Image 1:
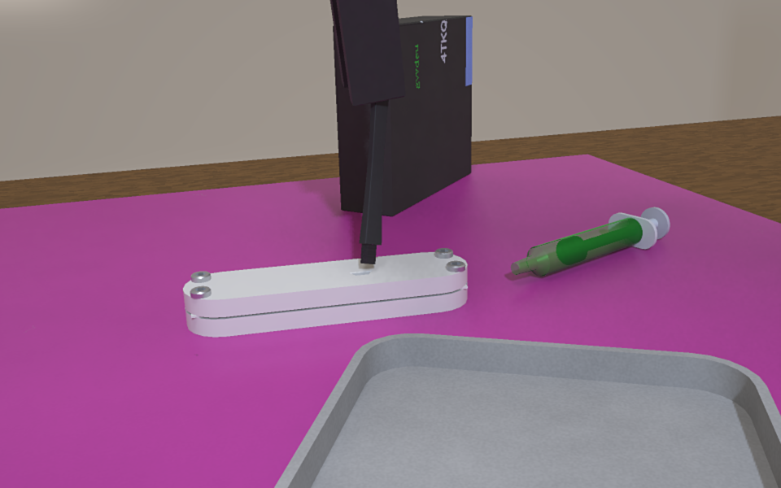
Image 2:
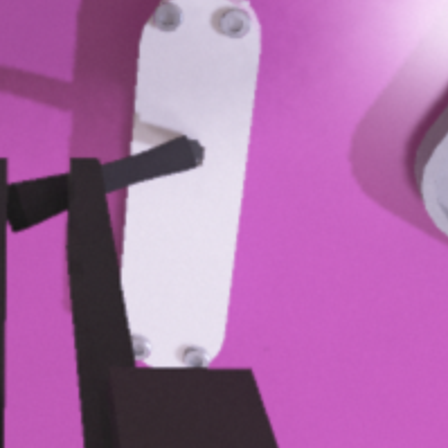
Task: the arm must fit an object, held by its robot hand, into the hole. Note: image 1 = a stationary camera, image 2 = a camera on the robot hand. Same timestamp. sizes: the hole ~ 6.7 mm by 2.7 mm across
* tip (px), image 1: [369, 264]
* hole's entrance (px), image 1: [361, 273]
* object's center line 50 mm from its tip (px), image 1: [379, 111]
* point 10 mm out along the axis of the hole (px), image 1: [360, 243]
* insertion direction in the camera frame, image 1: [0.02, 0.95, 0.31]
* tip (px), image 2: [197, 149]
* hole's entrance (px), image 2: [197, 155]
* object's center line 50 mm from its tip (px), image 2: [77, 187]
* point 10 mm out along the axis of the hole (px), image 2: [193, 172]
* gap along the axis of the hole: 0.0029 m
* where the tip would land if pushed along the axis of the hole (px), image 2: [198, 144]
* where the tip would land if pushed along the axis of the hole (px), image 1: [369, 272]
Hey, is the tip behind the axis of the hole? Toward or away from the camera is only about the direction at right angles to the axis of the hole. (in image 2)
no
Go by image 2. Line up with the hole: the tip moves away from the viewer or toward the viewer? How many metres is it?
away, 0.0026 m
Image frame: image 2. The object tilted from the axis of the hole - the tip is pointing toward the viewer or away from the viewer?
away
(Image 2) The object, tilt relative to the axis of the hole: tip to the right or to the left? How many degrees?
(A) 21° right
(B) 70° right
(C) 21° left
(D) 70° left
A
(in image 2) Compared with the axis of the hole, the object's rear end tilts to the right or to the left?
left
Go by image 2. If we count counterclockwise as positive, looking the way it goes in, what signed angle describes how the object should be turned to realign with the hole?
-30°
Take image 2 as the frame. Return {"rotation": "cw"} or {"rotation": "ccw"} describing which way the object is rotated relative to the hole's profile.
{"rotation": "ccw"}
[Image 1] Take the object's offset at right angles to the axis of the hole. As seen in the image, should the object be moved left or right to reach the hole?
Left
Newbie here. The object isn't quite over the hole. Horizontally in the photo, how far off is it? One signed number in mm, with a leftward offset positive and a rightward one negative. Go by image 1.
-2.6 mm
